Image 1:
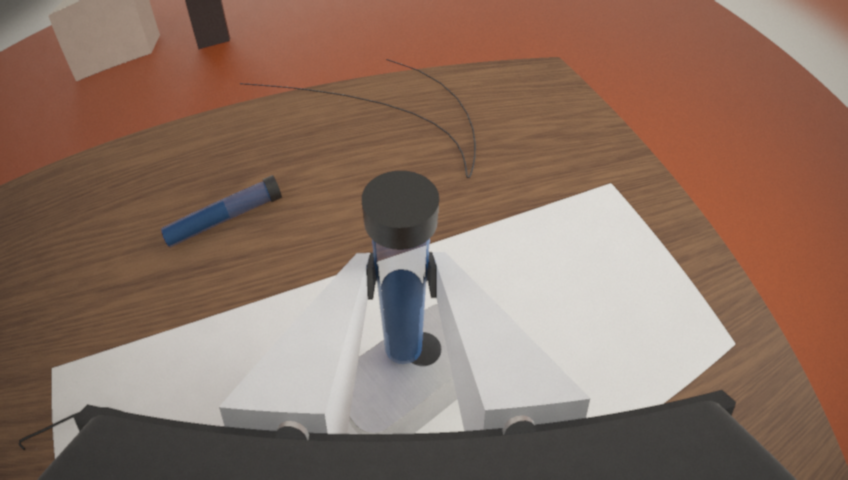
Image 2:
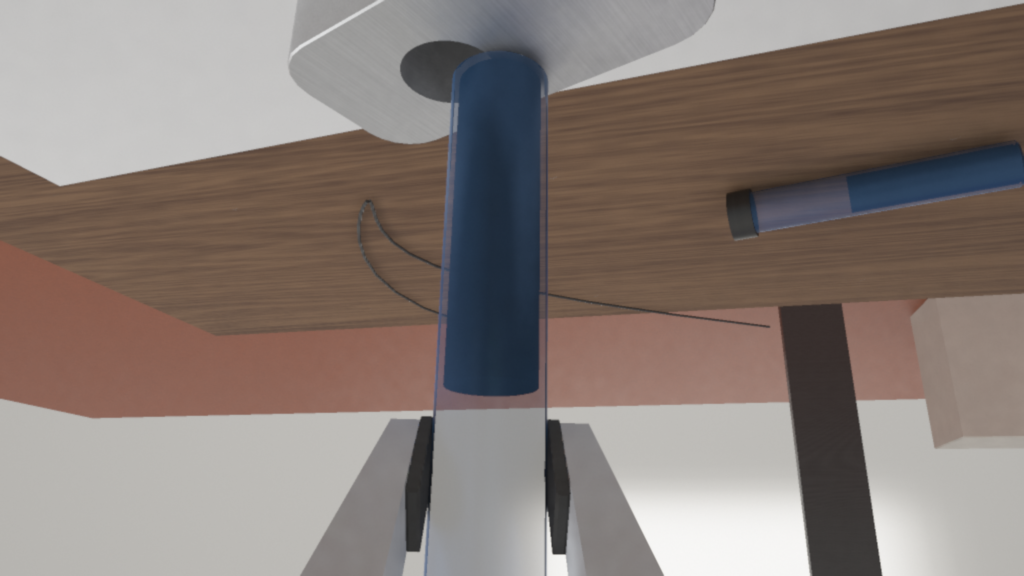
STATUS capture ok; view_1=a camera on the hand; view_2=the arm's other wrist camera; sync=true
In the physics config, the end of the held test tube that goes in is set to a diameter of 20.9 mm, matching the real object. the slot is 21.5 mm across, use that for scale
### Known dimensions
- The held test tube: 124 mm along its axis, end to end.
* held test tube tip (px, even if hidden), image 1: (403, 347)
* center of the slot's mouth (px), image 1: (422, 348)
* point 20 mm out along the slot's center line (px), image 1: (424, 334)
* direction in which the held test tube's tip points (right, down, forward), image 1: [-0.03, 0.60, 0.80]
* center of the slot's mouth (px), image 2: (449, 73)
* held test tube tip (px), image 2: (500, 79)
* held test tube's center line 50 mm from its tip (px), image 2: (494, 294)
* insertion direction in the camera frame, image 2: [0.02, -0.94, 0.34]
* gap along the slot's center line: 0.2 mm
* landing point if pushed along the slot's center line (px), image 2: (500, 78)
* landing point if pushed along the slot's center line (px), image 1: (403, 347)
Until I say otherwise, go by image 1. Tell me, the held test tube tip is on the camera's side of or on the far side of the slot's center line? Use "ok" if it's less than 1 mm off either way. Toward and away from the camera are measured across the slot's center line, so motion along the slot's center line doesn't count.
ok
